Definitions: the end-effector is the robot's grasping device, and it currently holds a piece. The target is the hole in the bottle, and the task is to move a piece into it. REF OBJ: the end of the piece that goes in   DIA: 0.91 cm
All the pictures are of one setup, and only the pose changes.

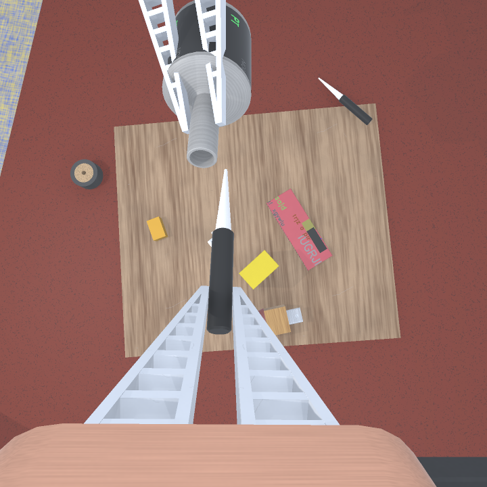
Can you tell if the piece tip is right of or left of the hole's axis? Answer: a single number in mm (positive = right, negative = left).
14.9
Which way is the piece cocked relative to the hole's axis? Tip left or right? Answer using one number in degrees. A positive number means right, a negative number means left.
0

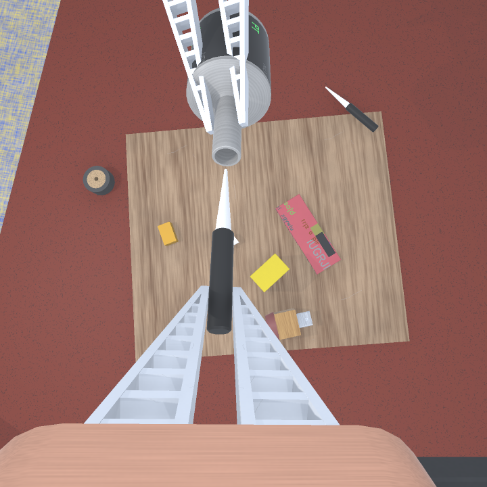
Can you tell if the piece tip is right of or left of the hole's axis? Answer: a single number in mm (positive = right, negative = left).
0.0
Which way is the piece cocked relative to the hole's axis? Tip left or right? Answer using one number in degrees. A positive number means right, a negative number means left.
0

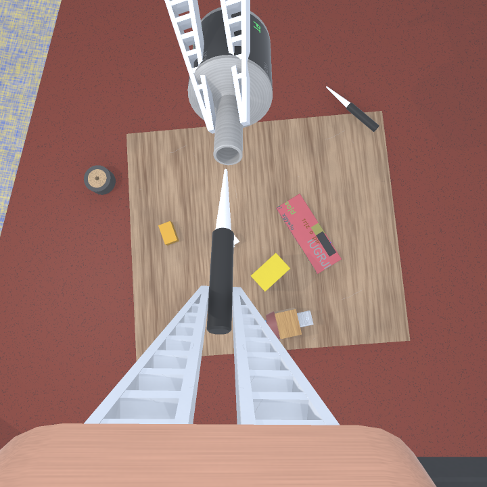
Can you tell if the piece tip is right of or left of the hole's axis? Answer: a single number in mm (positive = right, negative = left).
-0.9
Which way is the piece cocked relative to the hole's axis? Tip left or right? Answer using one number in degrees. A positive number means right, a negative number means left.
0

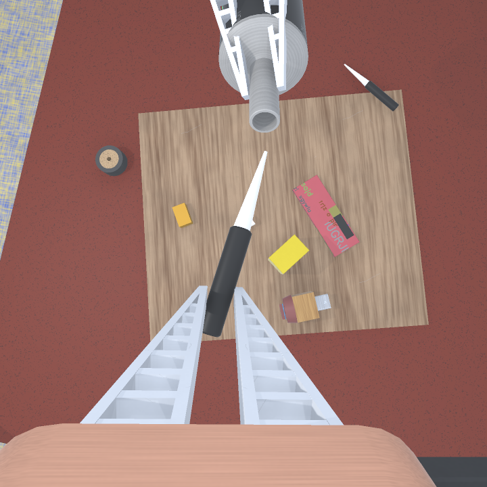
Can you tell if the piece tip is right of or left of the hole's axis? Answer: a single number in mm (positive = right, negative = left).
0.3
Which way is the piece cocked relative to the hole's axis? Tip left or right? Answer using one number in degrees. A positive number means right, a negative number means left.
18

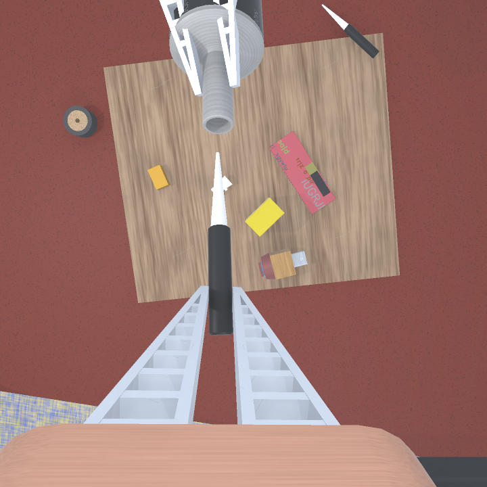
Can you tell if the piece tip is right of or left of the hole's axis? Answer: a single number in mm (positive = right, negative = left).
-0.6
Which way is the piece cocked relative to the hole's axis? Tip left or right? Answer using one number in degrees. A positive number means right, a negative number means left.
0

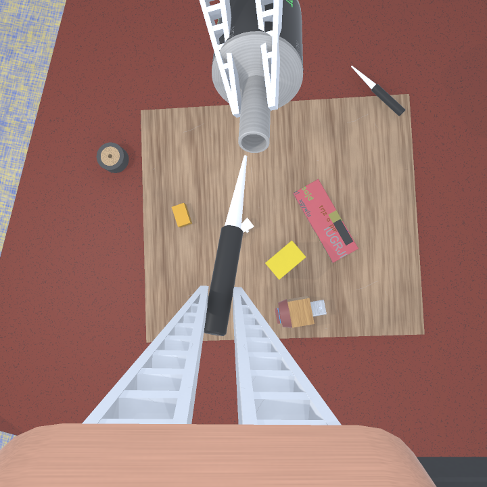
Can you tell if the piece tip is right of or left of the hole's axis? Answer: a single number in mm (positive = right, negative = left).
-4.4
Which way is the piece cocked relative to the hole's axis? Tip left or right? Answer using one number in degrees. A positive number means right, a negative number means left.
6

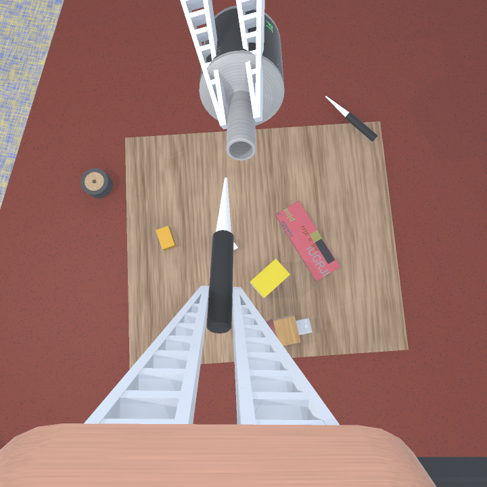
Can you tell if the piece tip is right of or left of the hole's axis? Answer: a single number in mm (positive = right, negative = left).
-8.9
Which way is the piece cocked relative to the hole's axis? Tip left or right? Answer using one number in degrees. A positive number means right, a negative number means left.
0

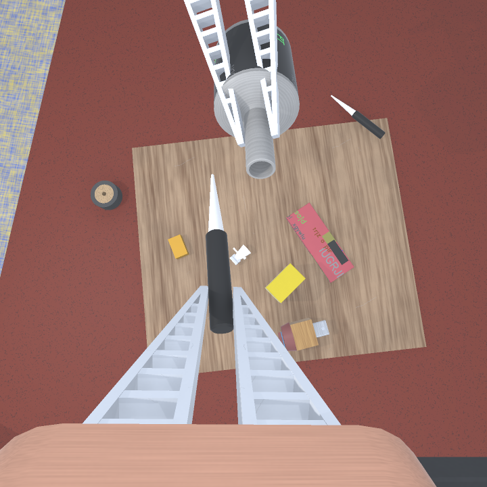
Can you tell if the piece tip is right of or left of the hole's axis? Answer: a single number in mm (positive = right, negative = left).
-30.2
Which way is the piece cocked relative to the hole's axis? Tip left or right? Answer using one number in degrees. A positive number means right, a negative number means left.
-4
